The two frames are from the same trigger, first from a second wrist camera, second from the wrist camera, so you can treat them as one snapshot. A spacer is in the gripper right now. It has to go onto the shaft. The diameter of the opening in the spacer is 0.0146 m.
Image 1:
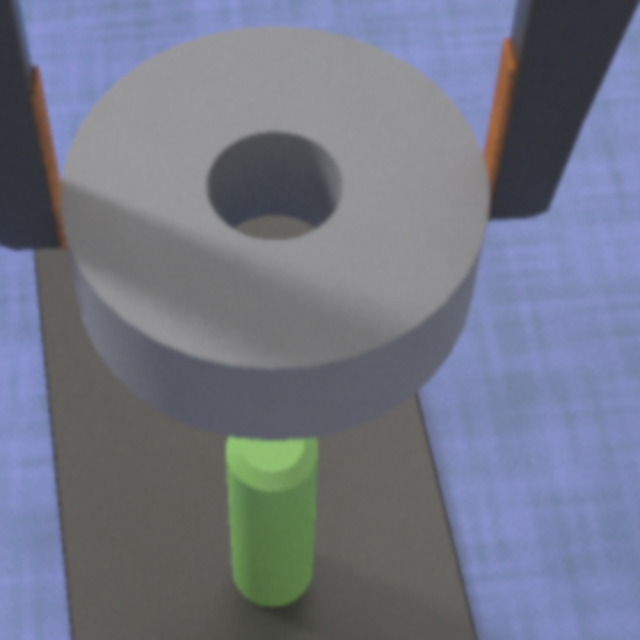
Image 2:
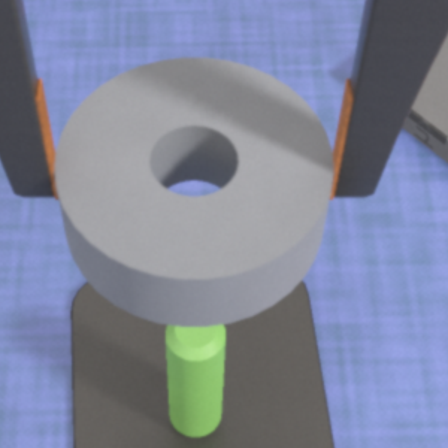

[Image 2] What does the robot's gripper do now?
It's lined up and straight, so slide it straight on.
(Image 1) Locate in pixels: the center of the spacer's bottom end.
(274, 266)
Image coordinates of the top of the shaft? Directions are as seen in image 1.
(272, 443)
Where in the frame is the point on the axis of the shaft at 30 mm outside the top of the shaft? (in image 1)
(271, 326)
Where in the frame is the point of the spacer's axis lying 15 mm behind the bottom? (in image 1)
(274, 187)
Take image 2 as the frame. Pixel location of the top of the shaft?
(195, 329)
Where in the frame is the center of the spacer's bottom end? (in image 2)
(194, 214)
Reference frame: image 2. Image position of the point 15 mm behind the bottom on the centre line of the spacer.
(194, 161)
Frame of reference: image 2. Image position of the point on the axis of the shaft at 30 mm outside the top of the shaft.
(195, 252)
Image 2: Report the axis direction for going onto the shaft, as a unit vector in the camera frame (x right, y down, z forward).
[0.00, 0.54, 0.84]
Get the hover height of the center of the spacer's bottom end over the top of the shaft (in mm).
42.6 mm
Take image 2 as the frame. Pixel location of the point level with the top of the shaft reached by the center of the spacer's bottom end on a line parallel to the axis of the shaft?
(194, 329)
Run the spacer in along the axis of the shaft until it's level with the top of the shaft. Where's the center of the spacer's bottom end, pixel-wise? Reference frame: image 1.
(274, 442)
